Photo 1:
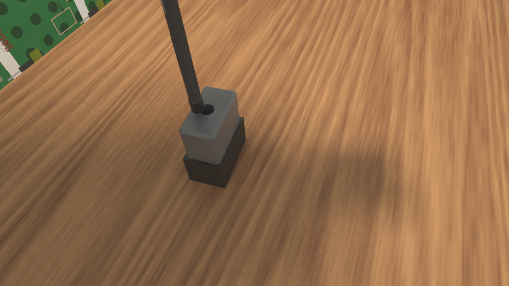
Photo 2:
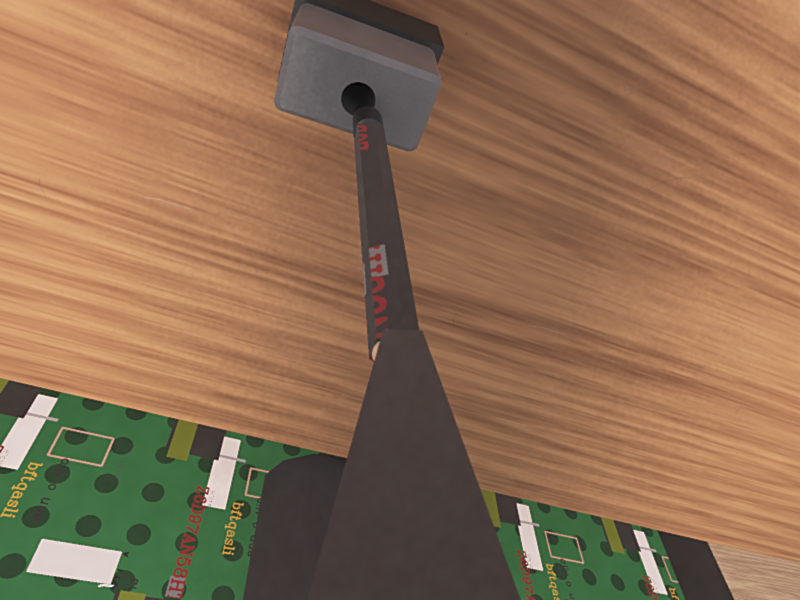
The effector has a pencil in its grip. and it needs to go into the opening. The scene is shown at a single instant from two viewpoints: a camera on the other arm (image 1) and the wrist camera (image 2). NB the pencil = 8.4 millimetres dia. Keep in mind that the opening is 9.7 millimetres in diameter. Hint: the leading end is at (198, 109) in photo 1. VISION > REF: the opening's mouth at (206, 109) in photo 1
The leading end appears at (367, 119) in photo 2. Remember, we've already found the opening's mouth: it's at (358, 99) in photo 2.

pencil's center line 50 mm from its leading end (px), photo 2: (378, 210)
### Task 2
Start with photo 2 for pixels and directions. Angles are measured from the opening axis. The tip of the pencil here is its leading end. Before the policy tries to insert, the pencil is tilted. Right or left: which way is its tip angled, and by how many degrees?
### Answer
Left, 3 degrees
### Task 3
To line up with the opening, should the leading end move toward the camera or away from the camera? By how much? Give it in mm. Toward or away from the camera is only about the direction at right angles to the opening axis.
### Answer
toward, 4.5 mm
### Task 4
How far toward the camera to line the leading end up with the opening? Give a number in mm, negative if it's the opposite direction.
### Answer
4.5
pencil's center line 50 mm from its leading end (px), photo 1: (180, 43)
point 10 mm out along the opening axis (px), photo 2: (357, 113)
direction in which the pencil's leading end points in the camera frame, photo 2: [-0.09, -0.63, 0.77]
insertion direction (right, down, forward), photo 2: [-0.03, -0.63, 0.77]
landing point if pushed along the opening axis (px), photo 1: (199, 112)
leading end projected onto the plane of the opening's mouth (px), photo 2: (367, 116)
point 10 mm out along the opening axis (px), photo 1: (204, 98)
